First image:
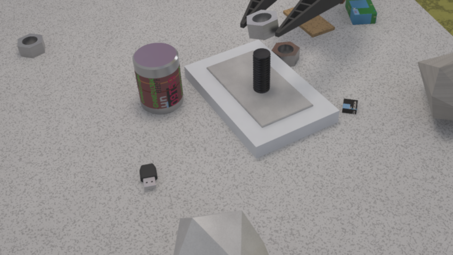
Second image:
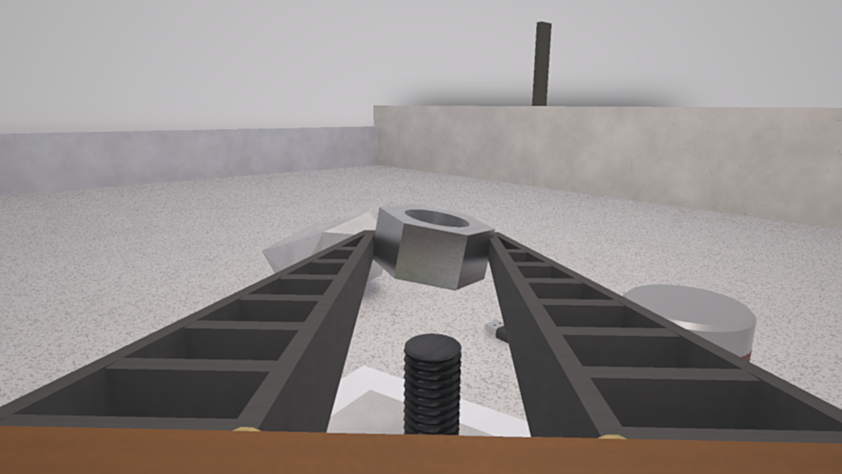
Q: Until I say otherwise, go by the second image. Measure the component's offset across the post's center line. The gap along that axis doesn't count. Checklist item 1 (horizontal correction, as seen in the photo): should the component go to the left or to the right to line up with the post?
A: Right

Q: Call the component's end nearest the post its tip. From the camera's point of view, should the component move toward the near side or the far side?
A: Toward the far side.

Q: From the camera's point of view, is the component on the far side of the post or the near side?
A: The near side

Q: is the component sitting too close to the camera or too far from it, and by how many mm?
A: too close to the camera, 1.3 mm

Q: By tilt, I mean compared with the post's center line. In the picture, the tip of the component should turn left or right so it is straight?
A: right

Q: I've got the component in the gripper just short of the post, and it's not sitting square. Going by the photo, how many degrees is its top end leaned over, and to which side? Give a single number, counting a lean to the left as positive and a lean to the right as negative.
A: -10°
